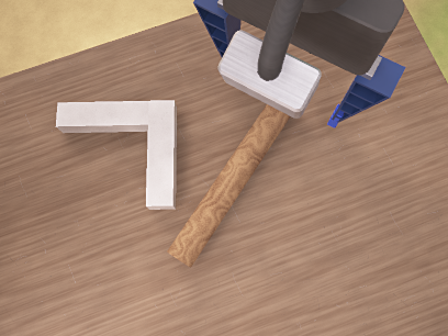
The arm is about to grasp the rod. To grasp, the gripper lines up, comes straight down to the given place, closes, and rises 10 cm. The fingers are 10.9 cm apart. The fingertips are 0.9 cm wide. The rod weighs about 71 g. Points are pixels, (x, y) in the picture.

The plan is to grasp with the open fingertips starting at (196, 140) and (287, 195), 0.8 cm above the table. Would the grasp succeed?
Yes.
